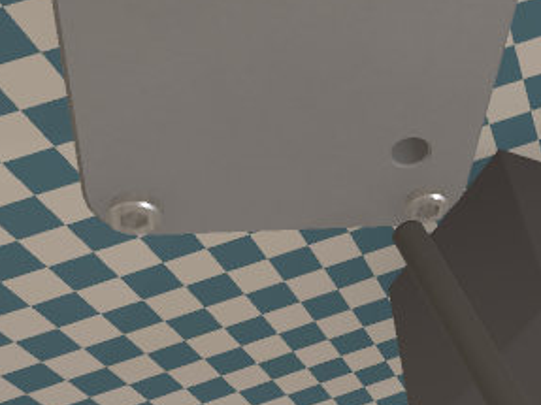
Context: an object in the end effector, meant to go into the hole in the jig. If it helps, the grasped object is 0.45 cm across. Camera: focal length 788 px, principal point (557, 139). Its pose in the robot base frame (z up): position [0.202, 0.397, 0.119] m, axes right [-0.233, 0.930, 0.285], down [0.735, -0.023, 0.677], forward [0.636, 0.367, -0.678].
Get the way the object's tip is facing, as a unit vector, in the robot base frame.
[-0.15, -0.33, -0.93]
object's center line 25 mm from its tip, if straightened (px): (438, 390)
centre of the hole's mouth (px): (410, 153)

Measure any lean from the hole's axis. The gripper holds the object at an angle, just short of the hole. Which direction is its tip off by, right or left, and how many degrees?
Left, 16.1 degrees

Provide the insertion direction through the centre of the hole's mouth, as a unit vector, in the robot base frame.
[0.00, 0.00, -1.00]

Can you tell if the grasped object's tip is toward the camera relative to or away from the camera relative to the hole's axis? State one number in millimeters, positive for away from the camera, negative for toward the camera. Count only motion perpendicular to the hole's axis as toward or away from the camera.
10

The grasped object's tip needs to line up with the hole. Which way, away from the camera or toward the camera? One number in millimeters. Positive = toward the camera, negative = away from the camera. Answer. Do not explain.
10
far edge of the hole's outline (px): (412, 165)

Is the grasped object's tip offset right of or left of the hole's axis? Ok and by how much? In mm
left, 3 mm

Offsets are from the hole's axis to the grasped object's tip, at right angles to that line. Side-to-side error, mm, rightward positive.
-3 mm
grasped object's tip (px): (404, 227)
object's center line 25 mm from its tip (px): (496, 385)

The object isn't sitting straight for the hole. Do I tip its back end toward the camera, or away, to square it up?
Toward

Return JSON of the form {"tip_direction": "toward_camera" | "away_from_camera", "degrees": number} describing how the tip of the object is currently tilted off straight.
{"tip_direction": "toward_camera", "degrees": 13.5}
